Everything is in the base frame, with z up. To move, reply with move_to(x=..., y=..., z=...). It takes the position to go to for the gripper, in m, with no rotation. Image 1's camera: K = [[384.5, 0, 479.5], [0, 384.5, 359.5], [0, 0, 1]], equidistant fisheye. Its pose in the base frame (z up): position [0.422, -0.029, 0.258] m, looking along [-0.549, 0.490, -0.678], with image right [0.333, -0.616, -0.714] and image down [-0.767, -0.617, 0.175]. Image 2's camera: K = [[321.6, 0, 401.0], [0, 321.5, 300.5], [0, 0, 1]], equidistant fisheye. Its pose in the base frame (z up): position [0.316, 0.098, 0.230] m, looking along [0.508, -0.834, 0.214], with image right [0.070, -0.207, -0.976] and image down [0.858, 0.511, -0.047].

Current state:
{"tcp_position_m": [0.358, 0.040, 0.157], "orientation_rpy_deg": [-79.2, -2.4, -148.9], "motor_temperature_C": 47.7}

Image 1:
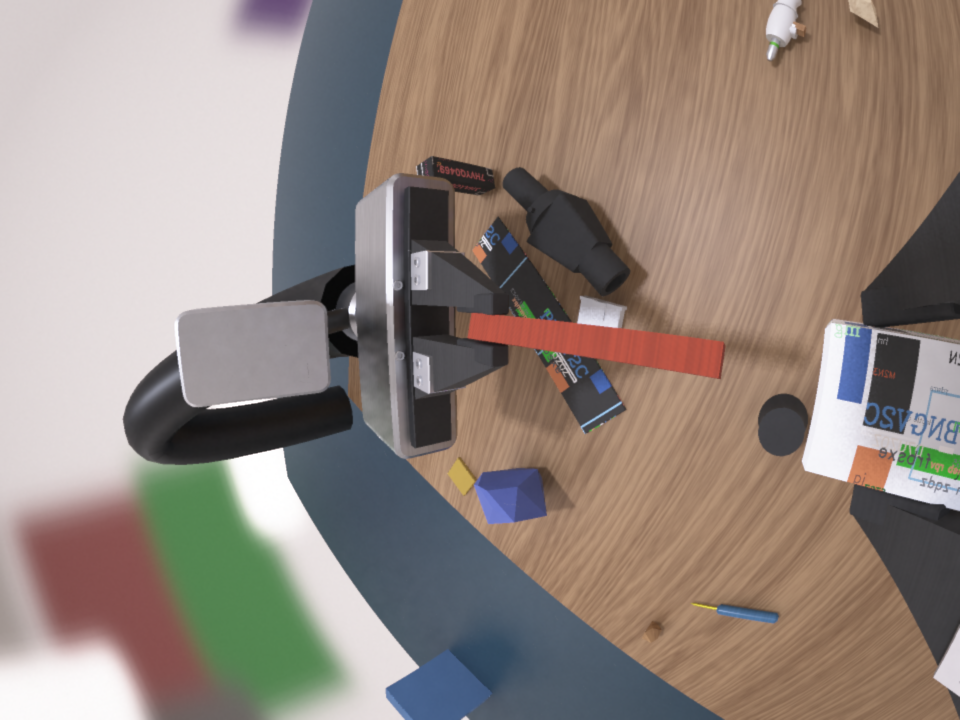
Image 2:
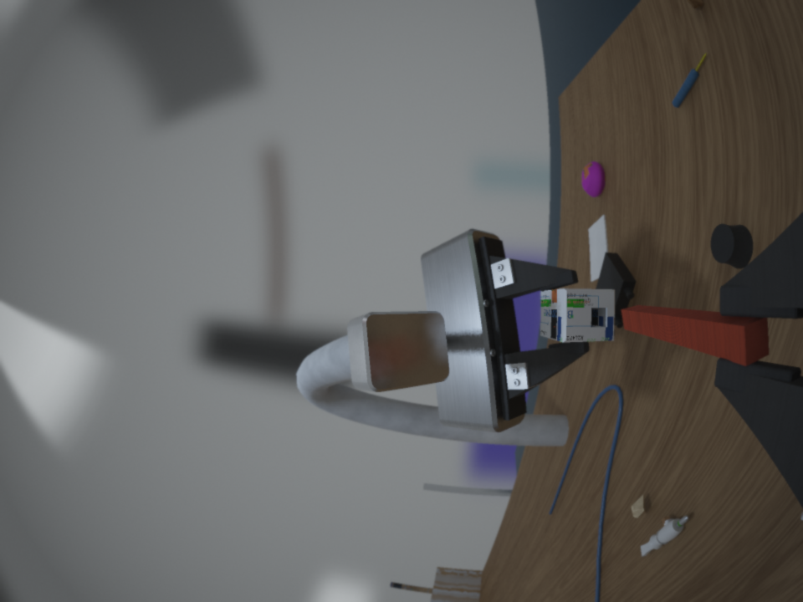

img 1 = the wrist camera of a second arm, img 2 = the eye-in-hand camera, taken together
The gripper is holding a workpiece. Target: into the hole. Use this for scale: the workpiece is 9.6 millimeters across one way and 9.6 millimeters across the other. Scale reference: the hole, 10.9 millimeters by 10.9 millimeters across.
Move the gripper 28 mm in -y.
move_to(x=0.358, y=0.012, z=0.157)
